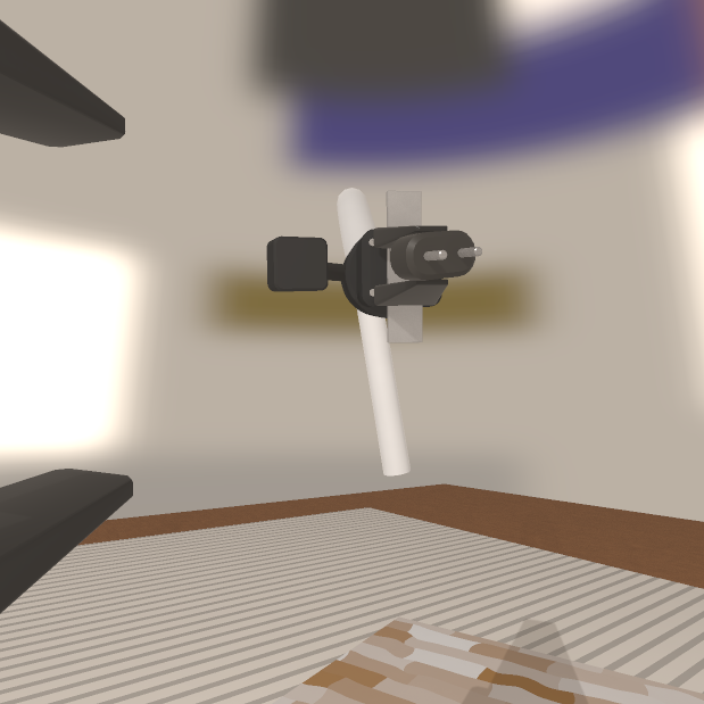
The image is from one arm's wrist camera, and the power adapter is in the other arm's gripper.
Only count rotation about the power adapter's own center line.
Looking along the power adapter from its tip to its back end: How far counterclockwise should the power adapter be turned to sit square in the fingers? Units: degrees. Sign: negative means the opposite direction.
-6
